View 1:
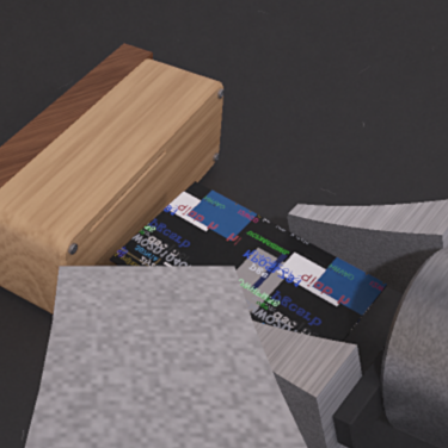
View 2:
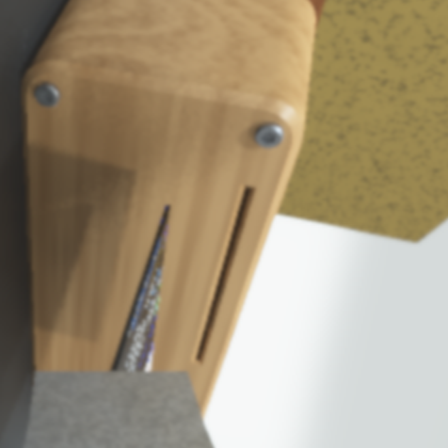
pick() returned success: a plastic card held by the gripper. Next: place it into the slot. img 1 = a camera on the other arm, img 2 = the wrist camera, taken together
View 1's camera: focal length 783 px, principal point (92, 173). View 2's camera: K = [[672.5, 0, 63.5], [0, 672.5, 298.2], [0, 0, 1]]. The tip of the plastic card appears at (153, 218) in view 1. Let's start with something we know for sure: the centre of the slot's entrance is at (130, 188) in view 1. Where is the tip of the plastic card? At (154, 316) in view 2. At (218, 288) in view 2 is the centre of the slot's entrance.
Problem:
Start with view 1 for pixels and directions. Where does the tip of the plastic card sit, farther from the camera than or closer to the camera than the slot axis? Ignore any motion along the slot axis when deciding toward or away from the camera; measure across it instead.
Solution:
Farther

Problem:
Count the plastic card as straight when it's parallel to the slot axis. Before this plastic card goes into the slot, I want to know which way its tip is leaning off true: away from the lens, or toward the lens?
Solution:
Away from the lens

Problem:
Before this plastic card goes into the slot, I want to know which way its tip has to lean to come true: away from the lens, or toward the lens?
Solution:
Toward the lens

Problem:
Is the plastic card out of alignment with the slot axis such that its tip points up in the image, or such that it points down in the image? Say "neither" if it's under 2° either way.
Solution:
Up

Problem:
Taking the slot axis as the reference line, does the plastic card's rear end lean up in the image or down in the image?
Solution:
Down

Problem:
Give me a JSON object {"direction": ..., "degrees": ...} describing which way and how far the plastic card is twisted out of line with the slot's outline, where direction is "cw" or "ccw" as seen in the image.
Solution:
{"direction": "ccw", "degrees": 3}
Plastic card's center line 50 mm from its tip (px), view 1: (259, 281)
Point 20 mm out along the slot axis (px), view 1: (173, 207)
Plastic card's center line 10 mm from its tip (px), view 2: (144, 351)
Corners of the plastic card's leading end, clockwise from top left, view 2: (165, 210), (170, 211), (146, 399), (142, 398)
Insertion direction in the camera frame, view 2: [0.28, -0.74, 0.61]
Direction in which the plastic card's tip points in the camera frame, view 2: [0.29, -0.64, 0.71]
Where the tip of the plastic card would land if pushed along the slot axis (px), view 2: (164, 277)
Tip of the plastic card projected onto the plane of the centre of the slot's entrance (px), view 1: (130, 208)

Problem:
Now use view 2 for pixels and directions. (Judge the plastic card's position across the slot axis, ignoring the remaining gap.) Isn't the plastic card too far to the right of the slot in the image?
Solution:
No

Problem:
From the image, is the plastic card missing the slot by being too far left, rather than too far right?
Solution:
Yes
